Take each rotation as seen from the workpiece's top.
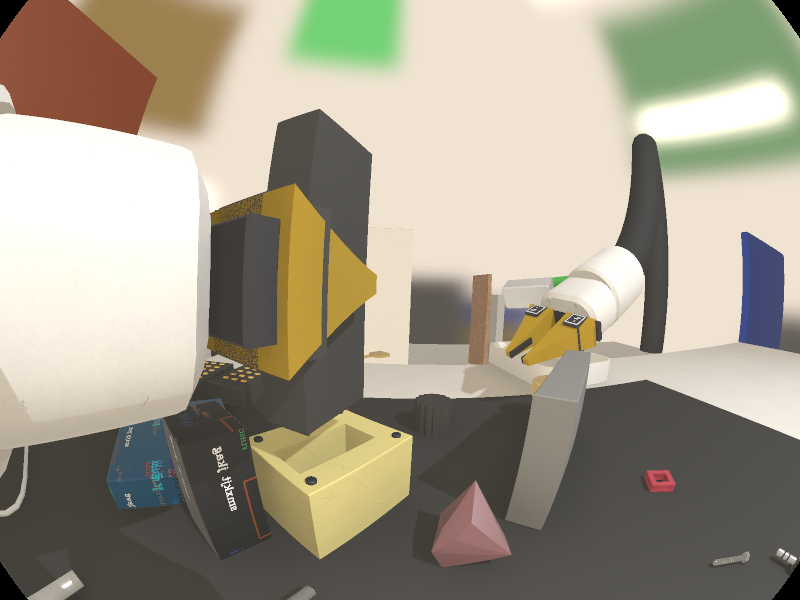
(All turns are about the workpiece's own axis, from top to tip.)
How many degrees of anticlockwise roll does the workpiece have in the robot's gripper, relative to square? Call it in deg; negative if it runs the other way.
8
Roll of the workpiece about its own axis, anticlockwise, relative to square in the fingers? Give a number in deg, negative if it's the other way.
8
